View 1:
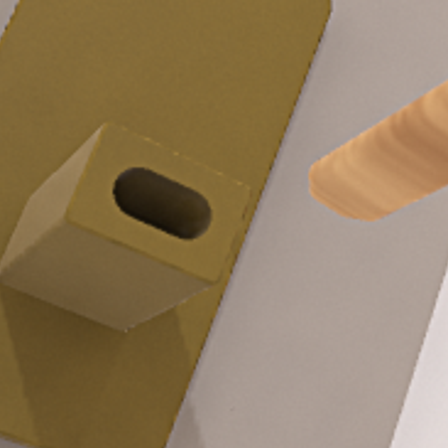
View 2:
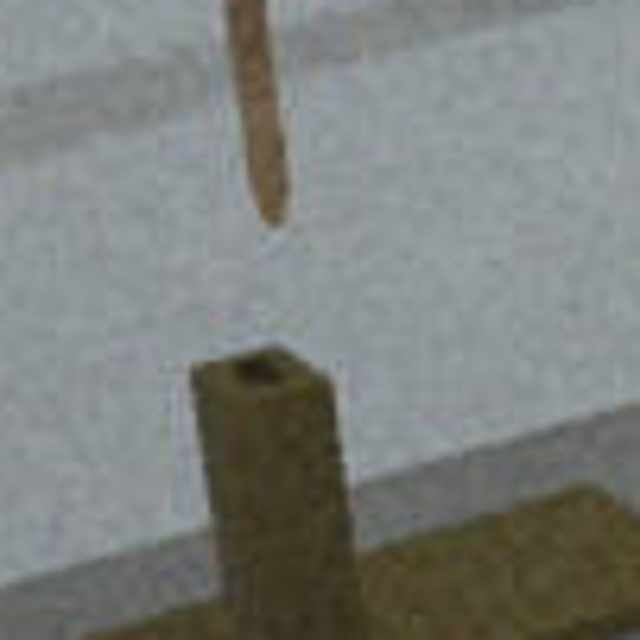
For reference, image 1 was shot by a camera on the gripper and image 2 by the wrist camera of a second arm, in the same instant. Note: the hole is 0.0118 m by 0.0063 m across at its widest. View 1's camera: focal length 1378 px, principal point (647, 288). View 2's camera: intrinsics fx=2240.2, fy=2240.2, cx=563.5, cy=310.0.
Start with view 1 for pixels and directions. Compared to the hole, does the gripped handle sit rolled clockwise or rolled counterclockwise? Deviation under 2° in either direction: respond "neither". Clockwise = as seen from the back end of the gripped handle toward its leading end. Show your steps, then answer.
Across its leading end, its midline runs from (311, 185) to (353, 212)
Matched to the hole, that would run from (309, 188) to (354, 209)
So it's rolled about 7° clockwise
=> Clockwise
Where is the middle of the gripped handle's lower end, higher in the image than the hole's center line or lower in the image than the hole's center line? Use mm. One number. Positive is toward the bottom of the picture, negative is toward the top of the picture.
2.8
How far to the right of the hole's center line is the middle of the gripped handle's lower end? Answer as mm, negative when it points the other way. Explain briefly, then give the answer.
Leading end at (332, 199), hole at (163, 203)
Gap along the axis ≈ 22.9 mm
Pushed straight in, it lands at (256, 240)
Its miss has a component of 96.1 px right
Scale that way ≈ 8.42 px/mm
Offset = 96.1 / 8.42 = 11.4 mm
=> 11.4
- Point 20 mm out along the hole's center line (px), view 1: (220, 162)
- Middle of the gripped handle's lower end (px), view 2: (274, 220)
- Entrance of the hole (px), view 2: (259, 372)
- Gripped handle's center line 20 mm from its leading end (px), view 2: (252, 60)
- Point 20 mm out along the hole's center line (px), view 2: (237, 225)
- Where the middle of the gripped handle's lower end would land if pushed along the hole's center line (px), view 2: (298, 396)
